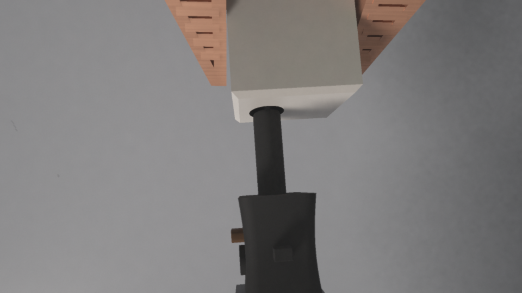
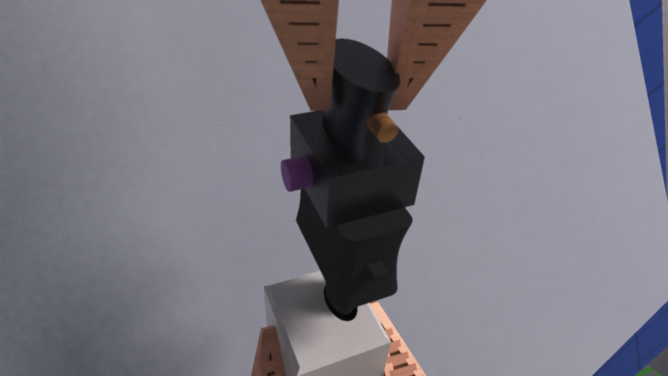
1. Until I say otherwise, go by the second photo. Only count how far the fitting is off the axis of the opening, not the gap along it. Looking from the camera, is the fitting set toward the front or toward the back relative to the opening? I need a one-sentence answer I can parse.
It is set toward the back.
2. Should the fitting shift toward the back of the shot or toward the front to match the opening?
Toward the front
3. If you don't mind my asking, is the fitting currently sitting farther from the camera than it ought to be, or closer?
farther
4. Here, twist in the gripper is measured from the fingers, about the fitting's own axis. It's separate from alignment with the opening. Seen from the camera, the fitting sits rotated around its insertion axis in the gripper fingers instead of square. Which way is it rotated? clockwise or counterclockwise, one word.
counterclockwise
